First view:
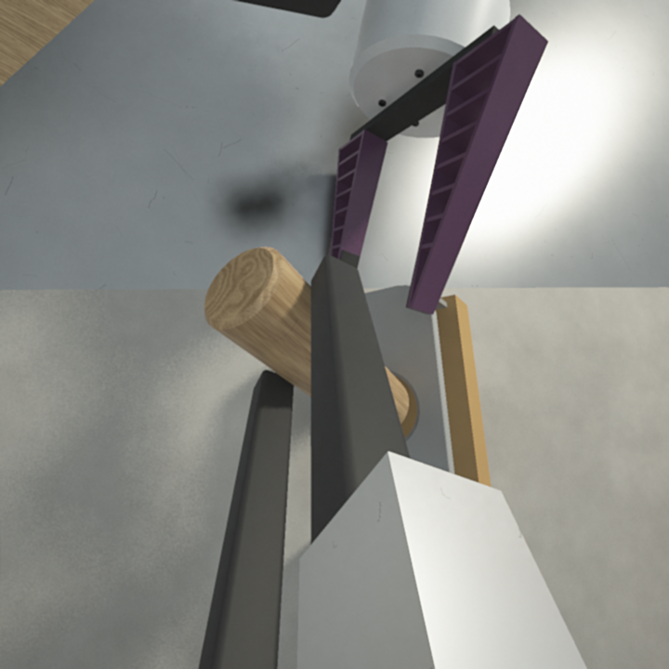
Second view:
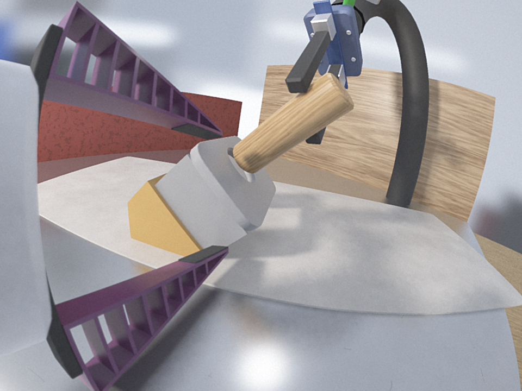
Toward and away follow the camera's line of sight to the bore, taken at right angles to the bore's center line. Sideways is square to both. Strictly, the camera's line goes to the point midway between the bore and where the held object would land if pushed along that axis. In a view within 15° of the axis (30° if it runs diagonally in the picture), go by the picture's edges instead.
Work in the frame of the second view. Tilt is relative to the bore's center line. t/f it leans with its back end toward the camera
true
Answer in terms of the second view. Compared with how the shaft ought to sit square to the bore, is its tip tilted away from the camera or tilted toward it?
Away from the camera
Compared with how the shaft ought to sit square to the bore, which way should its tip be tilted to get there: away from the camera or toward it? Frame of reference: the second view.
Toward it
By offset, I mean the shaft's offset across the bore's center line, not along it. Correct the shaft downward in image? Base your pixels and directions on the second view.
Yes
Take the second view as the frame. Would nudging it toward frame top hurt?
Yes
